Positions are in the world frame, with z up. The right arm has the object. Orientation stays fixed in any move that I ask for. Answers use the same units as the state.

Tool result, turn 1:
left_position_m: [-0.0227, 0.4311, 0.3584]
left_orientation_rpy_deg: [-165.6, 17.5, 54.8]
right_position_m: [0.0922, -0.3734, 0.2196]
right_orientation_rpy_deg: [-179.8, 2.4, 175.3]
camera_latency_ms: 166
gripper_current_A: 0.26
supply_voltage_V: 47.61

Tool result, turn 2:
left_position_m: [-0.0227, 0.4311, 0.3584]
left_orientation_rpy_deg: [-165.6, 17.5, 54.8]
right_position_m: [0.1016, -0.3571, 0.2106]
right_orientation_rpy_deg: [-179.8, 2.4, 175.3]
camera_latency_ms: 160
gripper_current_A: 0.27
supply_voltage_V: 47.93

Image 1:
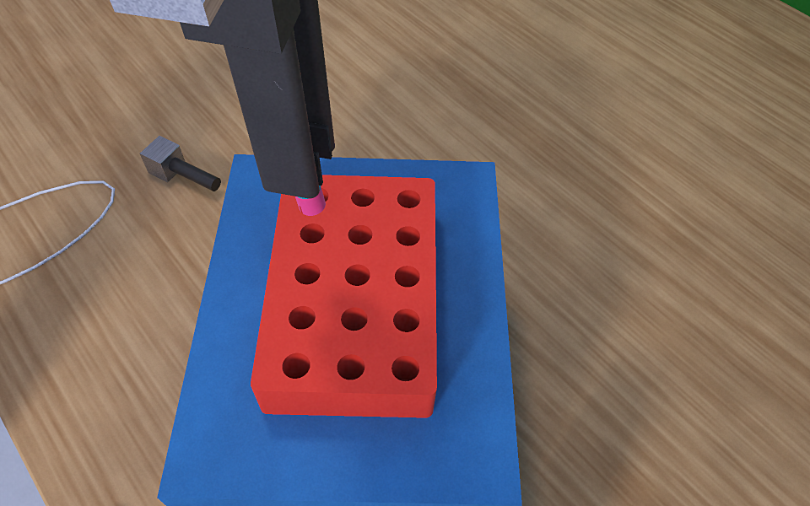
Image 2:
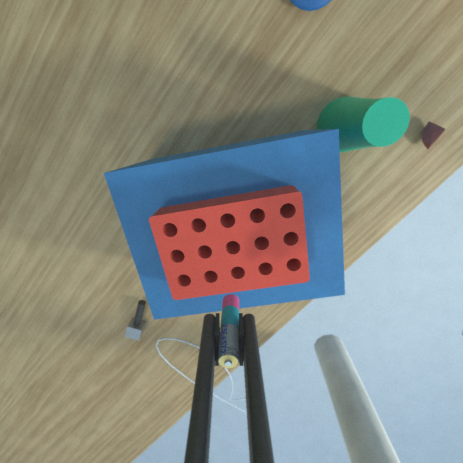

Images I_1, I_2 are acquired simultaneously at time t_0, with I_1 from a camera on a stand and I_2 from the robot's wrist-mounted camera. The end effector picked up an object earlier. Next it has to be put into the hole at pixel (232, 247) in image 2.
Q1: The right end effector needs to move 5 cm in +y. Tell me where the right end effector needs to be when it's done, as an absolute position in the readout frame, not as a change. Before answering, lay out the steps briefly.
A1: Now at [0.1016, -0.3571, 0.2106]
Move by [0.0000, 0.0500, 0.0000]
x: 0.1016 + 0.0000 = 0.1016
y: -0.3571 + 0.0500 = -0.3071
z: 0.2106 + 0.0000 = 0.2106
=> [0.1016, -0.3071, 0.2106]
